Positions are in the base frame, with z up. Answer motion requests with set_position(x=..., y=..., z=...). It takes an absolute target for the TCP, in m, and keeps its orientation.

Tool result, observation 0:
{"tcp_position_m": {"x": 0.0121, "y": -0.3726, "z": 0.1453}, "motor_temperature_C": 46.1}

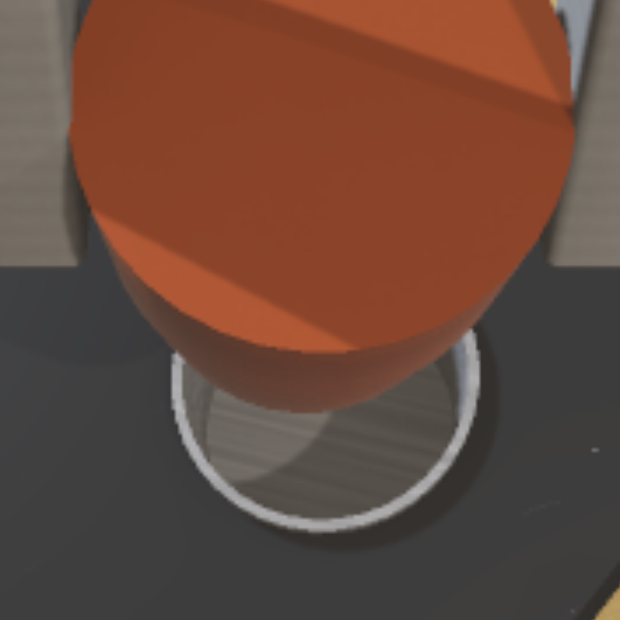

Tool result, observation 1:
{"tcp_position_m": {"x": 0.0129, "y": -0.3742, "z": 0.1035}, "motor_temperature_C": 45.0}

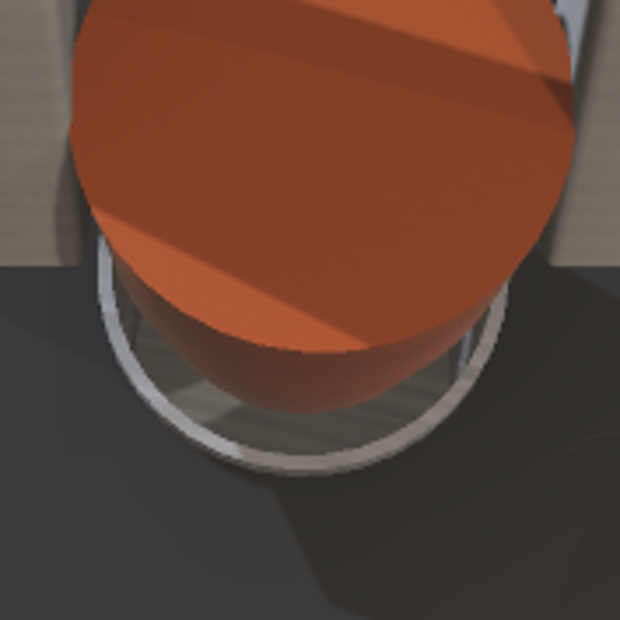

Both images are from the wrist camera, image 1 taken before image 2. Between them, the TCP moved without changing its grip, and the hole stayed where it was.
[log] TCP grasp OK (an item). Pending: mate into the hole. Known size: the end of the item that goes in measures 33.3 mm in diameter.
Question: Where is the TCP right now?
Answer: {"x": 0.0129, "y": -0.3742, "z": 0.1035}
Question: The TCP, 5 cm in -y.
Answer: set_position(x=0.0129, y=-0.4242, z=0.1035)
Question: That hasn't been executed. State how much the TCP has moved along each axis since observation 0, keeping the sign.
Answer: {"x": 0.0008, "y": -0.0016, "z": -0.0418}
